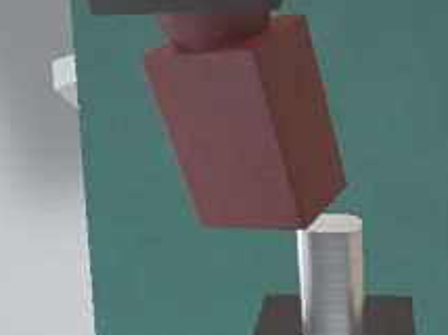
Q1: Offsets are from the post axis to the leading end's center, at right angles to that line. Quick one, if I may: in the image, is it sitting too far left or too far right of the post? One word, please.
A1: left

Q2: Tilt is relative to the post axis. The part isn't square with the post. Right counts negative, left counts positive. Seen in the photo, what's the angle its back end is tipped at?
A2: 11°

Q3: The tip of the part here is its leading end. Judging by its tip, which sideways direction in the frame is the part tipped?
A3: Right

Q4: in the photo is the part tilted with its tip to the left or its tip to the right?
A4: right

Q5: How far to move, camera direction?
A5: 6.3 mm away from the camera.

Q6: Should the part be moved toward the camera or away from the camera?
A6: away from the camera

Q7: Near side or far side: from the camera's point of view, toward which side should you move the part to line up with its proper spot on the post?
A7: Far side

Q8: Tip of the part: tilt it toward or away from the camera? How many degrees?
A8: Away, 4°

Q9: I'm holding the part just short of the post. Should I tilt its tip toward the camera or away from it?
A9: Away from the camera.

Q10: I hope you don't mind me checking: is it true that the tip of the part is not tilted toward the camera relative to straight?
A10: No

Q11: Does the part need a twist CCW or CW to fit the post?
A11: It needs a 23° twist CCW.

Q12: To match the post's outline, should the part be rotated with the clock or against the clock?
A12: against

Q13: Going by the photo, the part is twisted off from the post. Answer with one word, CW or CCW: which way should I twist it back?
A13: CCW
